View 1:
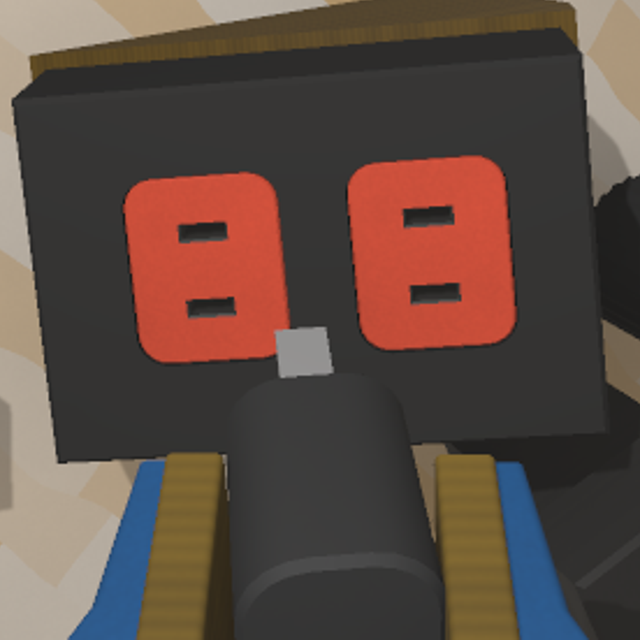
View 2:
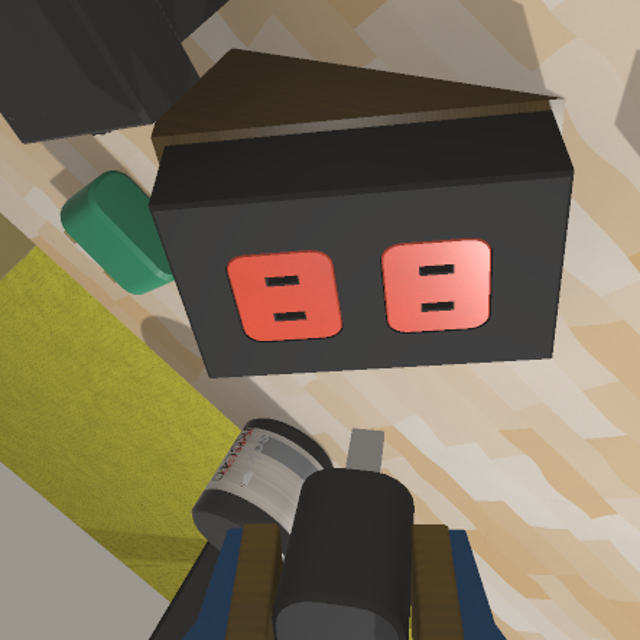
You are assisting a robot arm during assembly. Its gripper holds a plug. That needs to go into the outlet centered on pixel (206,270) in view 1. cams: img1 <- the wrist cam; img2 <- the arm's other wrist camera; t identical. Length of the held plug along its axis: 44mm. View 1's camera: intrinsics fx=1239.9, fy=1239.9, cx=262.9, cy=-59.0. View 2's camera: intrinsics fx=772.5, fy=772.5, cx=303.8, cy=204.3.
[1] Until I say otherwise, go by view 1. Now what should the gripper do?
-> Tilt the plug's tail end 11° left and 12° towards the camera, pivoting on its leading end. Roll it 4° counterclockwise, as seen from its tail end. Move the plug 16.2 mm left and 7.2 mm away from the camera. Then push it straight in.
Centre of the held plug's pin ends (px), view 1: (301, 372)
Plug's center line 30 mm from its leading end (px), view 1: (327, 568)
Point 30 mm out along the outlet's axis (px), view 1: (179, 353)
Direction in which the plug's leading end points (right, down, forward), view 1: [-0.06, -0.35, 0.93]
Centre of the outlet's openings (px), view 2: (437, 288)
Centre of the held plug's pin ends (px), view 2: (368, 455)
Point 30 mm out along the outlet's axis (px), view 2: (451, 395)
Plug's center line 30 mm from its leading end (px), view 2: (349, 588)
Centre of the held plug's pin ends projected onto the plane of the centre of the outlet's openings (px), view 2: (363, 299)
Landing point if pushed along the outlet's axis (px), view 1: (314, 251)
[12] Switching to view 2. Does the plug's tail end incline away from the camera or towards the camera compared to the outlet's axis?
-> Towards
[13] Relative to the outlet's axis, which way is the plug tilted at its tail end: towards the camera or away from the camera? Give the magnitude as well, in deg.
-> Towards, 15°
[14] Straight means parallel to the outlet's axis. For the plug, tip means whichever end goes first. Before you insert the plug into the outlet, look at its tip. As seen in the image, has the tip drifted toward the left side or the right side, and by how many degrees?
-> The right side, 7 degrees
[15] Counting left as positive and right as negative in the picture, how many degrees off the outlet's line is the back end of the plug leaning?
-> 7°
